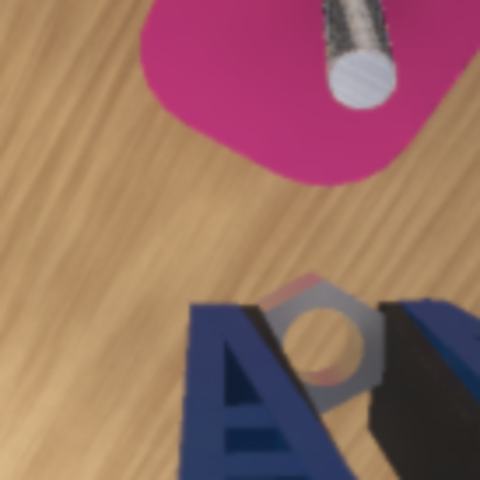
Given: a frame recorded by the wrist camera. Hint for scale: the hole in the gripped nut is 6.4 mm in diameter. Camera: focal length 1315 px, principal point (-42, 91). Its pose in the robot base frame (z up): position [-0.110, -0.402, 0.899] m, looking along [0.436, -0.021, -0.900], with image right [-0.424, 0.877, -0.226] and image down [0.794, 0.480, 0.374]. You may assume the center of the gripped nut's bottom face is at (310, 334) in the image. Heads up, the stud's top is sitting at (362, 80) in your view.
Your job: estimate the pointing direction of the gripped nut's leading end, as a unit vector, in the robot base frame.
[0.39, 0.02, -0.92]
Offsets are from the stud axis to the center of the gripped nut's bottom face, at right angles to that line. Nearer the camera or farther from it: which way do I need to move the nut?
Nearer the camera.
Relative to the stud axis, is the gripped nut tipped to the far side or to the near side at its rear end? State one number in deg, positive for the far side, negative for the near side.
-20
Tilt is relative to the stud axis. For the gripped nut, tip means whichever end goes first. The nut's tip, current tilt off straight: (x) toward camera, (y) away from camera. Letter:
y
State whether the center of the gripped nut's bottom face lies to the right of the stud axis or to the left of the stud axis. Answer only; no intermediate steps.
Left
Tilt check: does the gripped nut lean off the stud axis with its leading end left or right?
Left
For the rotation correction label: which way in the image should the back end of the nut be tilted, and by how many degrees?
Left, 12°
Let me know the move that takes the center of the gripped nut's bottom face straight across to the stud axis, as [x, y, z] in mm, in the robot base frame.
[-17.7, -5.3, 0.0]
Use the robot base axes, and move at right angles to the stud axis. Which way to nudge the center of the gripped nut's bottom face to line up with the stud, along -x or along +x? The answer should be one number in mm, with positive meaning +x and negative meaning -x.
-18
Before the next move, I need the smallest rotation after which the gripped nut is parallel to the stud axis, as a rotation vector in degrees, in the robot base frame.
[-1, 23, 0]
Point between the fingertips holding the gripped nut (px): (312, 365)
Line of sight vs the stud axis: 22 degrees
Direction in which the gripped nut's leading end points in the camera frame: [0.06, -0.02, 1.00]
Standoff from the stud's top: 14 mm
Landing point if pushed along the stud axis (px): (307, 255)
